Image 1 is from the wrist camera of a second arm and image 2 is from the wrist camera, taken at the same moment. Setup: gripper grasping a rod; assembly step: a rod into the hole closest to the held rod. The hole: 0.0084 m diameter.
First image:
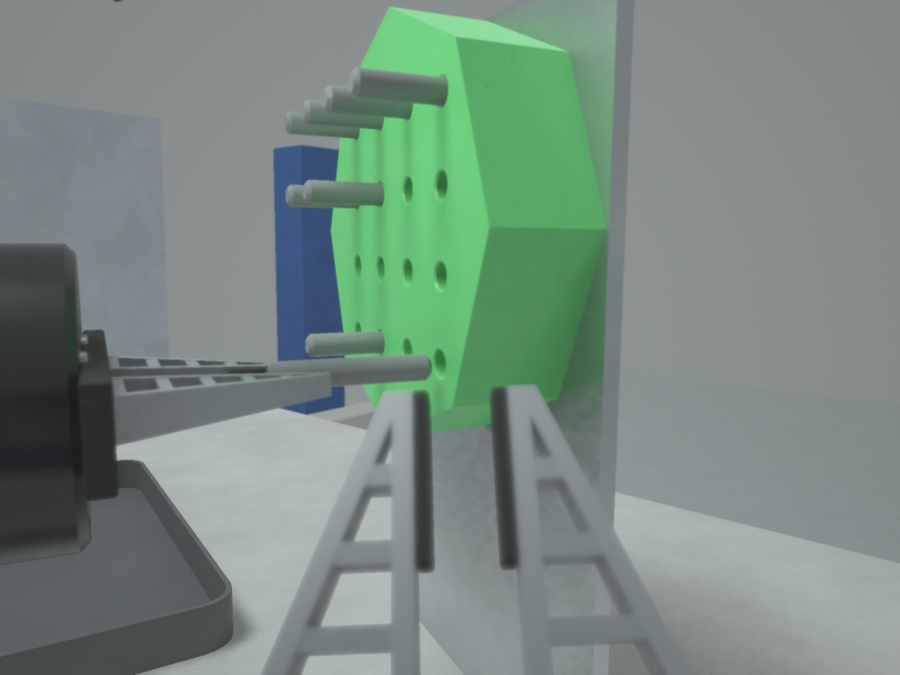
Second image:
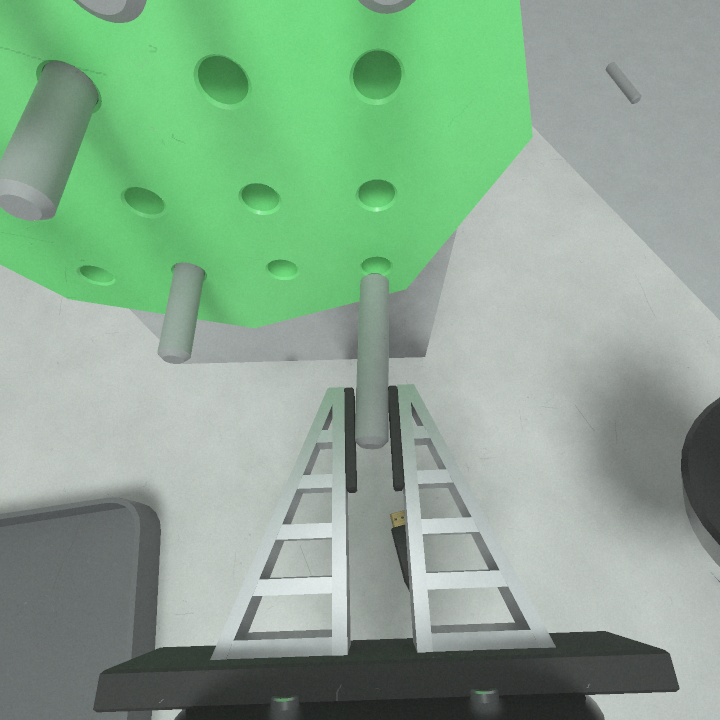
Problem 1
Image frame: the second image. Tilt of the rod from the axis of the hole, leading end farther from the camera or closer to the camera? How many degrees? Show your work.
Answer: Leading end at (374, 278)
30 mm back along its center line: (372, 376)
If it were straight, that would be at (378, 376)
The difference has a component of 0.0 px farther from the camera
At about 1.51 px/mm, that's 0.0 / 1.51 = 0.0 mm
Its back end leans asin(0.0 / 30) = 0° that way
=> 0°
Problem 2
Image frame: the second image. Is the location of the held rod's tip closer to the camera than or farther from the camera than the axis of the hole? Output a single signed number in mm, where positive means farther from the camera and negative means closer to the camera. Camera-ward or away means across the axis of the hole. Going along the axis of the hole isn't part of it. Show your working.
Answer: The second image: leading end at (374, 278), hole at (376, 267)
The first image: leading end at (428, 366), hole at (439, 364)
Let g be the gap along the axis, d the offset away from the second image's camera, and s the offset to the right in the second image
s ≈ -0.5 mm
In the second image it looks 3.0 mm out along the axis: 0.8 g + 0.6 d = 3.0
In the first image it looks 0.5 mm across the axis (down is positive): 0.99 d + 0.16 s = 0.5
Solving: g = 3.3 mm, d = 0.6 mm
=> 0.6
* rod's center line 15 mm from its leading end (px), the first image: (381, 369)
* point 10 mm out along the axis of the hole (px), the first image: (408, 366)
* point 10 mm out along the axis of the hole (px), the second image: (377, 297)
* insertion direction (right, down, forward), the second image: [-0.02, -0.91, 0.42]
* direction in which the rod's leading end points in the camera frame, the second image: [0.03, -0.91, 0.42]
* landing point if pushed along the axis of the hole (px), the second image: (374, 268)
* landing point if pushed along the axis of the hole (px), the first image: (438, 366)
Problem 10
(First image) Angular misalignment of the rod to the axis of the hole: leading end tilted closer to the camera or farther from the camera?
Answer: closer
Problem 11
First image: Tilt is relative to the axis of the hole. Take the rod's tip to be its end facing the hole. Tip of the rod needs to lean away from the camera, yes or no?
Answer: Yes
